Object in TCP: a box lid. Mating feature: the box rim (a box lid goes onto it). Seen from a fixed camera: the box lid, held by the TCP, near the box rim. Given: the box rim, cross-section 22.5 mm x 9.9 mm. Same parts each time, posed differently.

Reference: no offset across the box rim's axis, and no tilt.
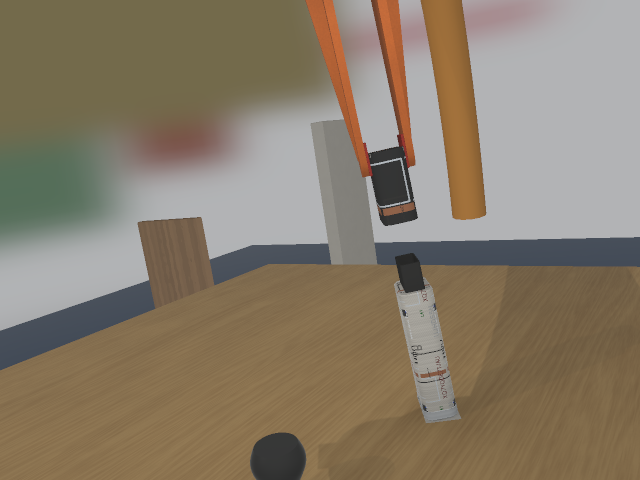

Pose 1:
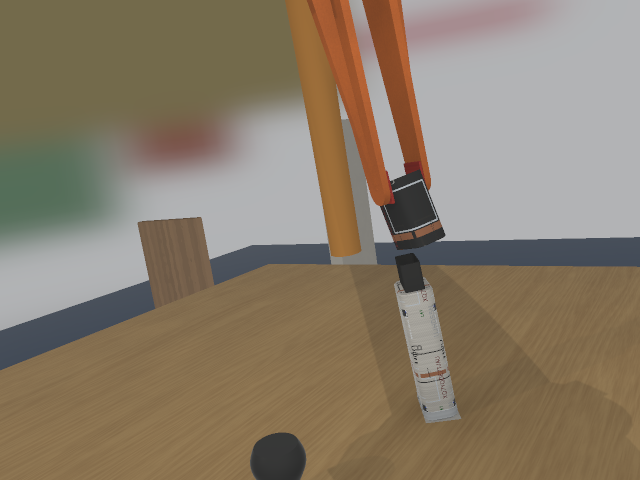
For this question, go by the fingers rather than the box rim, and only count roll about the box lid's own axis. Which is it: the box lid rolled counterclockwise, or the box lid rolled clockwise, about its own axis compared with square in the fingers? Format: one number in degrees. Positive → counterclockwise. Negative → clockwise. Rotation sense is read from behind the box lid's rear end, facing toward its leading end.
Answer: -0.2

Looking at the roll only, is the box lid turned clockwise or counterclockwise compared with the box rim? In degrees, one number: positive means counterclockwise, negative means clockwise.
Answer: 22.3

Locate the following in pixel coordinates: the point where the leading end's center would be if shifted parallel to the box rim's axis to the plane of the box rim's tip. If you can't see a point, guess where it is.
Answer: (423, 255)

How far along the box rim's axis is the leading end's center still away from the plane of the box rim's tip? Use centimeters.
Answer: 0.62 cm

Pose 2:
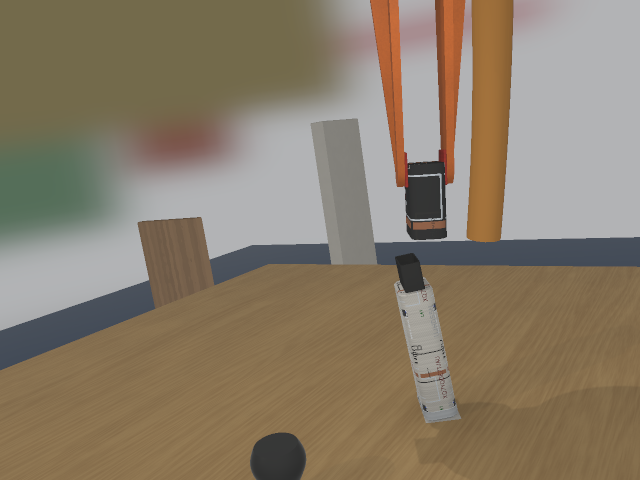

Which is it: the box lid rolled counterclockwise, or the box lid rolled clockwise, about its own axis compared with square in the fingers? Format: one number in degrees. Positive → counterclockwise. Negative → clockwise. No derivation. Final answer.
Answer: 0.0

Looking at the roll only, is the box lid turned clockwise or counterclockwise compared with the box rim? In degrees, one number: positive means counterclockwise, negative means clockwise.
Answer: -1.9

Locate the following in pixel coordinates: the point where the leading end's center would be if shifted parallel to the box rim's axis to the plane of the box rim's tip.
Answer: (430, 256)

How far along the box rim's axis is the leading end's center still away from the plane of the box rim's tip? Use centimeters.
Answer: 1.13 cm

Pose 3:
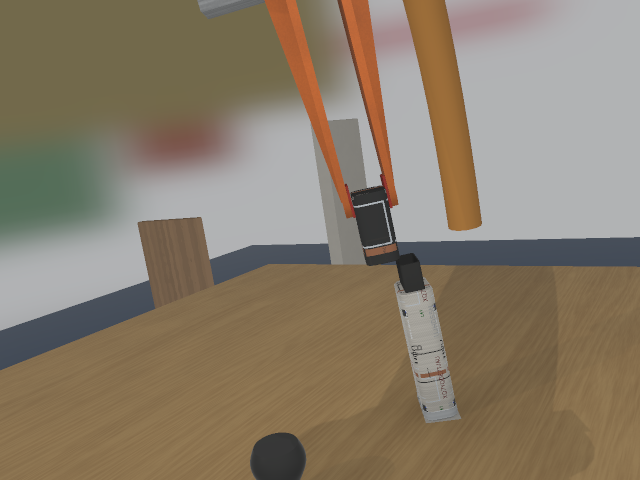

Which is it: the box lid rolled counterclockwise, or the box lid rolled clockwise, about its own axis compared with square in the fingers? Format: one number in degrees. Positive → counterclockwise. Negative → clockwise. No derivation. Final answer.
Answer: 0.0

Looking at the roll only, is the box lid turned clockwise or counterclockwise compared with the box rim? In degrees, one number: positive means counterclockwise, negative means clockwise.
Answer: 0.0

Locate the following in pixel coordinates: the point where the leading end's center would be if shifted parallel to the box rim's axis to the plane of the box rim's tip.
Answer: (382, 263)

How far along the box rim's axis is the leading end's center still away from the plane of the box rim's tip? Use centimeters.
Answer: 0.33 cm

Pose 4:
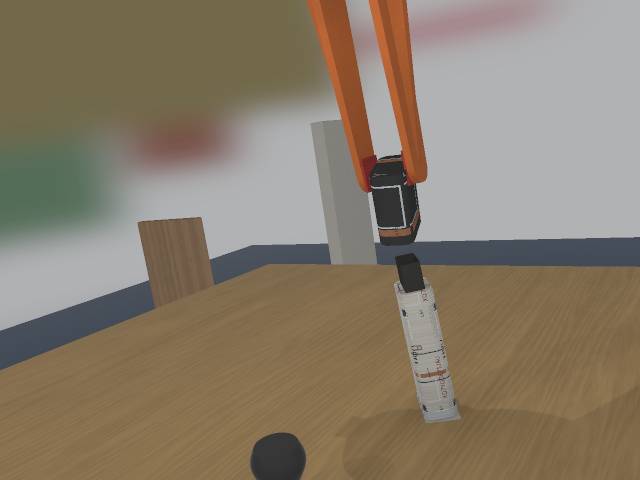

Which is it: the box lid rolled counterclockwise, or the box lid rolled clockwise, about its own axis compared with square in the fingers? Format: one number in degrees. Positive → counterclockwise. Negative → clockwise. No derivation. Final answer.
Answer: 11.9

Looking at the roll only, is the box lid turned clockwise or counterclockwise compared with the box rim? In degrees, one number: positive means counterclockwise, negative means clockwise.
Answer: -19.4

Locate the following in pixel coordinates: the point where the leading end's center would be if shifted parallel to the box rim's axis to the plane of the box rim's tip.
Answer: (407, 260)

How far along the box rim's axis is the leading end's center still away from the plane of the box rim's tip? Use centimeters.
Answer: 1.49 cm

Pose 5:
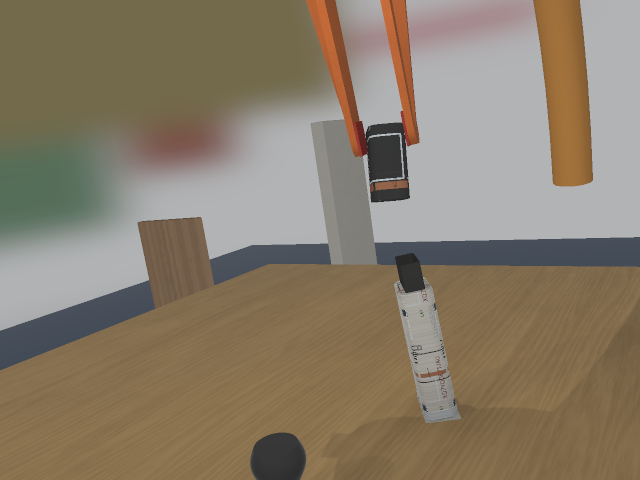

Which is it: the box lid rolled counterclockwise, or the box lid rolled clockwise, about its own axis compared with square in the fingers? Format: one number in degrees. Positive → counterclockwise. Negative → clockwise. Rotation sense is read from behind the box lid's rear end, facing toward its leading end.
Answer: 17.3

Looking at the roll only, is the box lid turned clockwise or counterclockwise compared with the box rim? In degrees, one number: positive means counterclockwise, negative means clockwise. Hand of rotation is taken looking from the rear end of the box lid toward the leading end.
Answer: 1.1

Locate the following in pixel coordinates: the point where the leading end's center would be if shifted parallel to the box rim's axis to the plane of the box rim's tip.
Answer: (402, 262)

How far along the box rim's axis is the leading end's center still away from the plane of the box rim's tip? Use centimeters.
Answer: 3.14 cm

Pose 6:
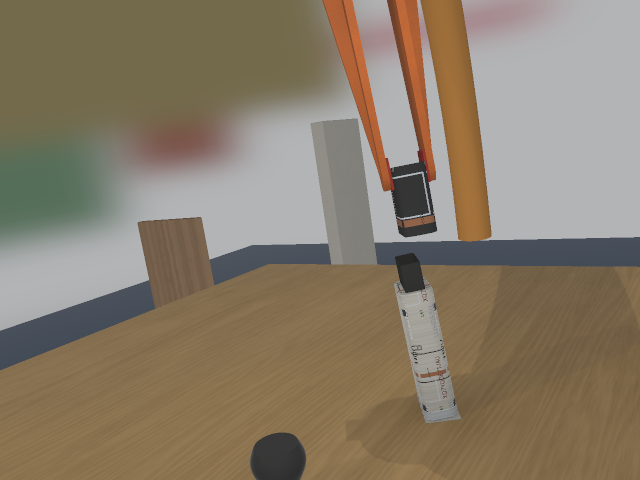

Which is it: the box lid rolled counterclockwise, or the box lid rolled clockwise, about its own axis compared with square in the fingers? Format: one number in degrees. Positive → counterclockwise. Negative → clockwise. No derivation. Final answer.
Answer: 0.1

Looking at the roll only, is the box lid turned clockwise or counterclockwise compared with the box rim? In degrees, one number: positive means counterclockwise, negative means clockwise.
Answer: 0.8

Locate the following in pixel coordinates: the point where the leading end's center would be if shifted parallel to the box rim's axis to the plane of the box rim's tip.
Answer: (421, 252)

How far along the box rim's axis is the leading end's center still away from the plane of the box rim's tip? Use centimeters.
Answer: 1.08 cm

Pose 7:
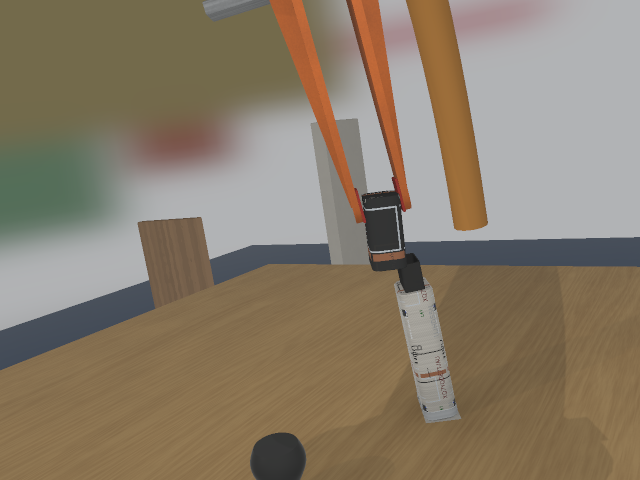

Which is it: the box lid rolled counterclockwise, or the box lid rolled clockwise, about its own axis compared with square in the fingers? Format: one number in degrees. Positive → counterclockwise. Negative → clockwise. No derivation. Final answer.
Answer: 0.2

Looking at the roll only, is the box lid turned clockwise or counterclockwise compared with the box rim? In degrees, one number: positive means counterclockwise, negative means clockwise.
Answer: 0.2

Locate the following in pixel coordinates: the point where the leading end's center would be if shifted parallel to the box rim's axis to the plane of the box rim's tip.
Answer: (387, 265)

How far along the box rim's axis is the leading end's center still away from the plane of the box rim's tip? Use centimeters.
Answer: 0.10 cm
